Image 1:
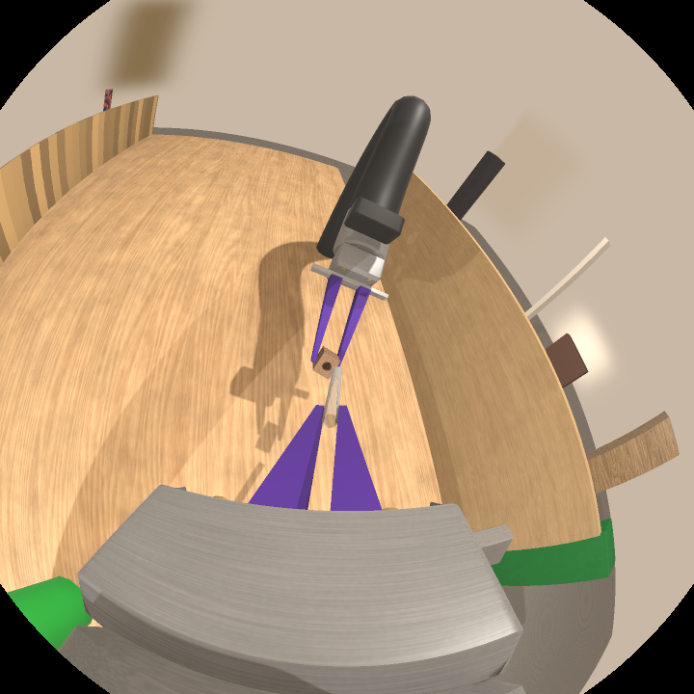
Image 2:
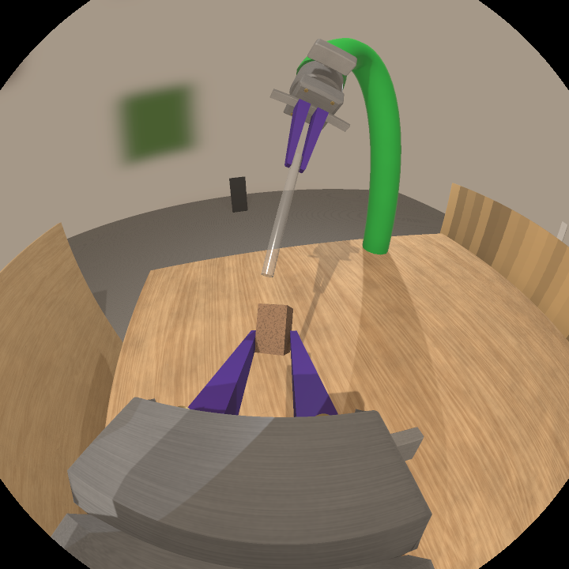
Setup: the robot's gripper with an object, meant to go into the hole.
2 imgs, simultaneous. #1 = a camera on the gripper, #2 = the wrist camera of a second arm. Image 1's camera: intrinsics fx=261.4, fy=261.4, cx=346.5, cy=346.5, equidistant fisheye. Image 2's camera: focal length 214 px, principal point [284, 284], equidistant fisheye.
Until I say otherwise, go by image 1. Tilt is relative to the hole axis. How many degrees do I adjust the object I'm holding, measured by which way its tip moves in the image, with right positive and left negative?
-6°
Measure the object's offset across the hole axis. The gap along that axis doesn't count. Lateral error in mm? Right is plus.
9.1 mm
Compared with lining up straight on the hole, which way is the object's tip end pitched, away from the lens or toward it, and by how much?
Away from the lens, 5°
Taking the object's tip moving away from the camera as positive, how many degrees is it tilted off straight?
5°
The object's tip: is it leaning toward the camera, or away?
away
